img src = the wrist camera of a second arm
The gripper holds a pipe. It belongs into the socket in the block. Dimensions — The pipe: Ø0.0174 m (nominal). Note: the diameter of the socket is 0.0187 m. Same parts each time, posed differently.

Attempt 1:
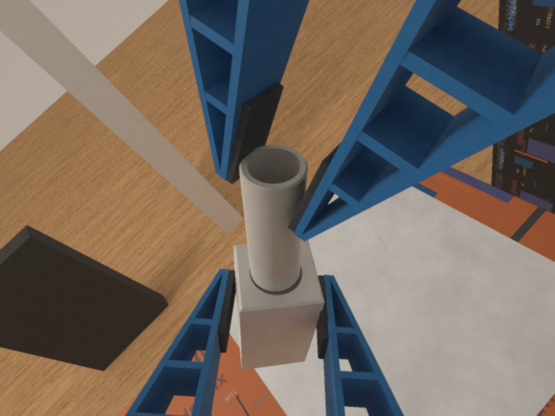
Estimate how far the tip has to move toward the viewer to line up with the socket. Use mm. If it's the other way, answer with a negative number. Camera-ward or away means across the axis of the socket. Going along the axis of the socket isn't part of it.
0.2

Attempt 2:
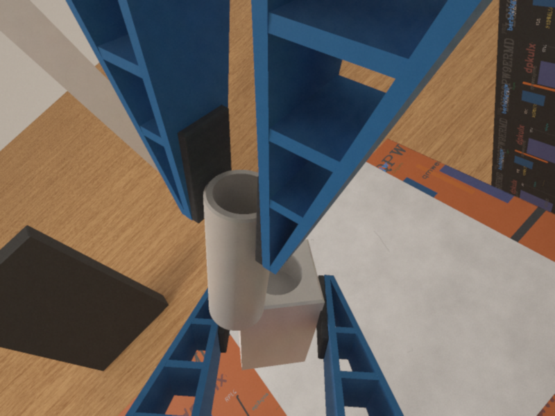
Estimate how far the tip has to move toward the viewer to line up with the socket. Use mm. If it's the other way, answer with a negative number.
-14.8

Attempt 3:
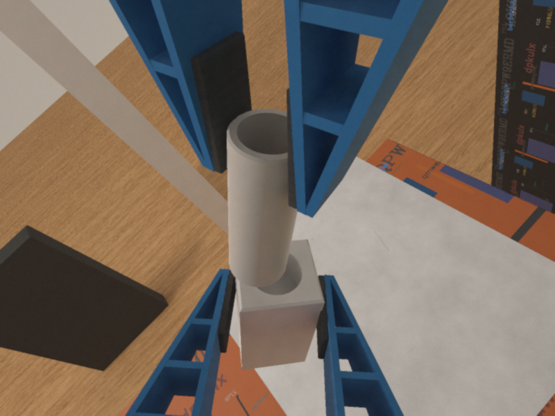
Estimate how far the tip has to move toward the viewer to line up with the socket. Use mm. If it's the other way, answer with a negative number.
-7.8

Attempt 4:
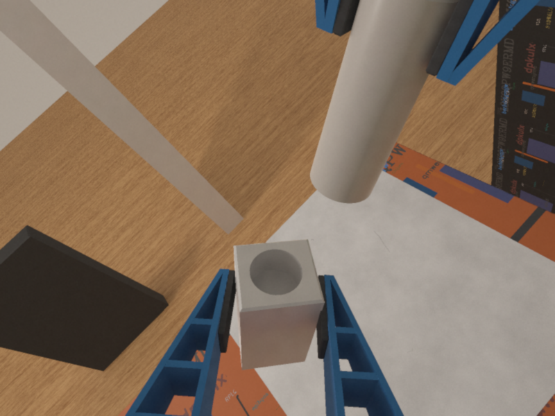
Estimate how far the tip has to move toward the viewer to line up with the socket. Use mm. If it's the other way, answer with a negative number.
6.1

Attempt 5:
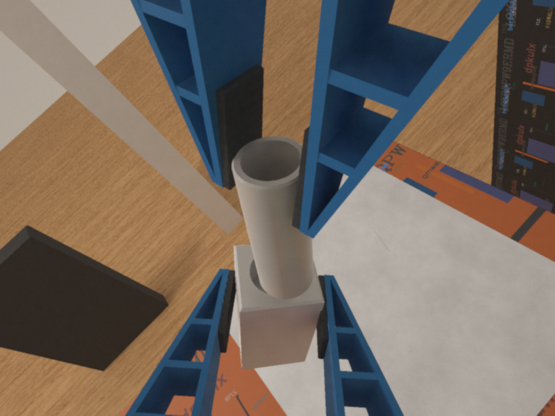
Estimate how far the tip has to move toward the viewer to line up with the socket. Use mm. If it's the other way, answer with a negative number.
-6.7

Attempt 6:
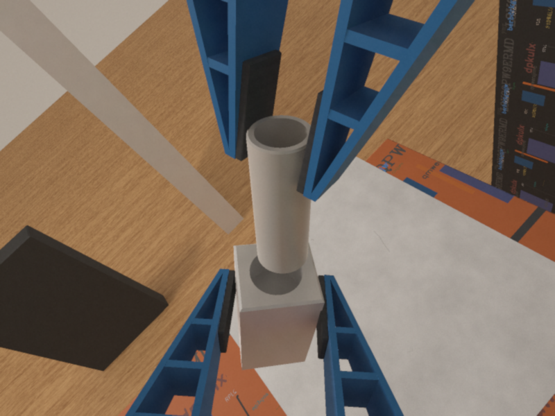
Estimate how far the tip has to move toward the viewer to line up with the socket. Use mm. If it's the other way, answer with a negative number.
3.5
